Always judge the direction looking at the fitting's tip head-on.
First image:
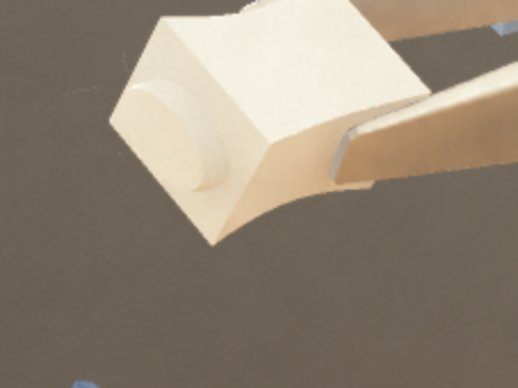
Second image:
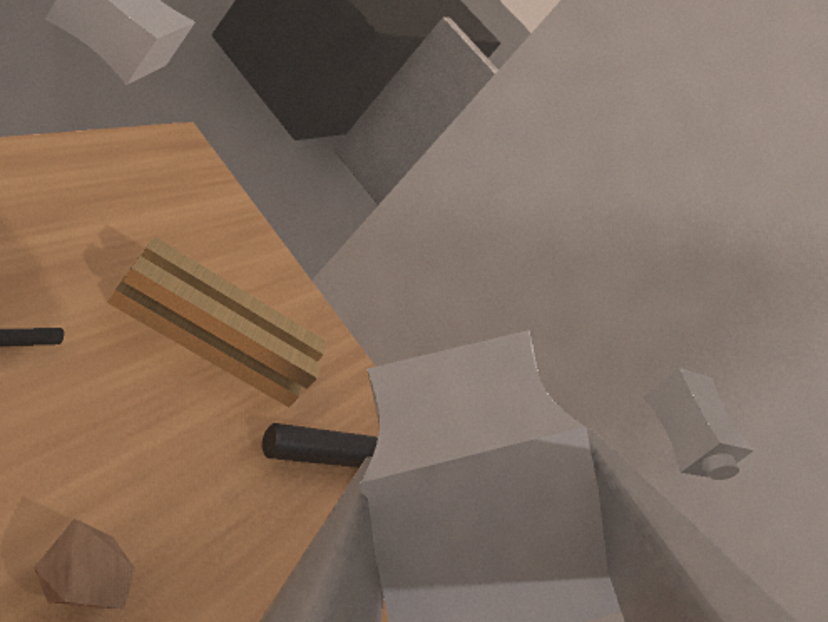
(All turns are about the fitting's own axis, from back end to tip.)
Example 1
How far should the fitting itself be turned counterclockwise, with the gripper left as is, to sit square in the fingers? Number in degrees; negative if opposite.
5
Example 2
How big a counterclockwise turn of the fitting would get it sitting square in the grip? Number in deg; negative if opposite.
5
